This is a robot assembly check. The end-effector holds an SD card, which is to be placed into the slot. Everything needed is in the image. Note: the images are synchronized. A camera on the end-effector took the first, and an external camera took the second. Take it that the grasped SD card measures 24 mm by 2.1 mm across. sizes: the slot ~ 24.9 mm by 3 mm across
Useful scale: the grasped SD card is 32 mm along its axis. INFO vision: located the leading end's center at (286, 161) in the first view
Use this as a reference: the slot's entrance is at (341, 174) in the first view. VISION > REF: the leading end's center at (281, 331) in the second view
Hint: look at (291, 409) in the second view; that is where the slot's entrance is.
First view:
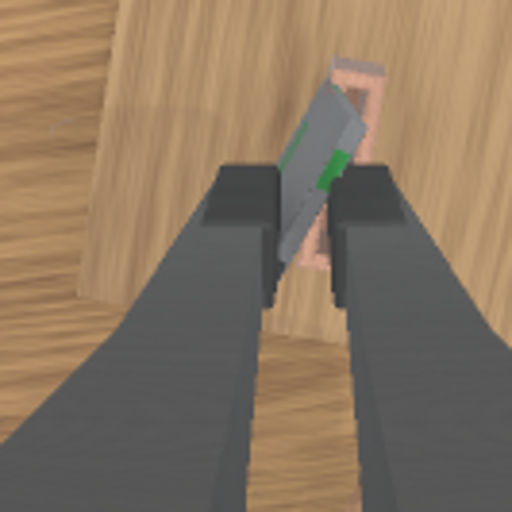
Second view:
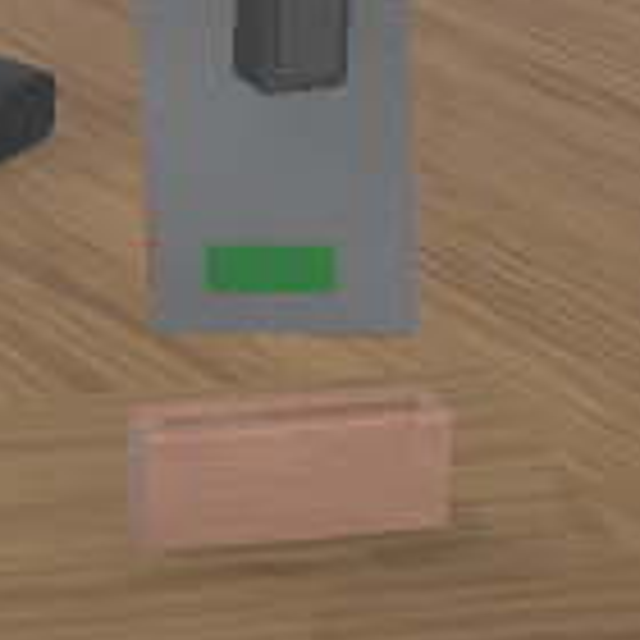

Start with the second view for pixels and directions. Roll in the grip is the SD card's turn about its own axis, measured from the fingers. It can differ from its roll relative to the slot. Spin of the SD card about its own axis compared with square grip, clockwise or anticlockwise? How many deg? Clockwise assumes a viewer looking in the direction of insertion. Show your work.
Across its leading end, its midline runs from (150, 331) to (414, 332)
Square in the fingers, that would run from (159, 353) to (400, 310)
So it's rolled about 29° clockwise
Answer: Clockwise, 29°
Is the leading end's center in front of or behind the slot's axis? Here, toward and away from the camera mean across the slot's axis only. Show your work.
The second view: leading end at (281, 331), slot at (291, 409)
The first view: leading end at (286, 161), slot at (341, 174)
Let g be the gap along the axis, d the offset away from the second view's camera, and s the offset to the right in the second view
s ≈ -1.2 mm
In the second view it looks 7.0 mm out along the axis: 0.91 g + 0.41 d = 7.0
In the first view it looks -7.0 mm across the axis (right is positive): 0.87 d - 0.49 s = -7.0
Solving: g = 11.6 mm, d = -8.7 mm
Answer: In front
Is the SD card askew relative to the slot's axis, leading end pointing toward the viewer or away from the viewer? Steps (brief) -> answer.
If it were straight, the SD card would be seen about 67° from end-on
It's seen about 70° from end-on
Its rear end leans 70 - 67 = 3° away from the viewer, so its leading end points toward the viewer
Answer: Toward
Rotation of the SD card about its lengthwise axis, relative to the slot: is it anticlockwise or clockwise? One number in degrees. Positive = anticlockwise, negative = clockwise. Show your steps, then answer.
Across its leading end, its midline runs from (150, 331) to (414, 332)
Matched to the slot, that would run from (152, 346) to (409, 317)
So it's rolled about 20° clockwise
Answer: -20
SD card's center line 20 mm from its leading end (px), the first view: (295, 196)
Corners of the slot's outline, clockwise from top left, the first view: (346, 87), (367, 91), (336, 258), (315, 255)
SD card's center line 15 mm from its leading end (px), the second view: (277, 172)
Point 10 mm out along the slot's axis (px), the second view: (295, 311)
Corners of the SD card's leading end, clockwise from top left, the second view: (151, 327), (415, 328), (414, 336), (148, 335)
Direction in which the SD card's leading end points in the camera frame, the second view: [0.03, 0.96, 0.27]
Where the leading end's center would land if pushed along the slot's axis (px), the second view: (276, 448)
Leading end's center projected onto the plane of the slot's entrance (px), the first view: (288, 141)
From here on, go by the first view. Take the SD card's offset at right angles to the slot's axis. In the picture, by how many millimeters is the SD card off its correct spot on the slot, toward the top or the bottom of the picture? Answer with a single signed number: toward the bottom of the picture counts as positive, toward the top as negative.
-4.8 mm
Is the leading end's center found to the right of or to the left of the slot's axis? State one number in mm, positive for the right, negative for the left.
-7.4
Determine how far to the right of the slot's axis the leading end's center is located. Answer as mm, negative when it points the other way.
-7.4
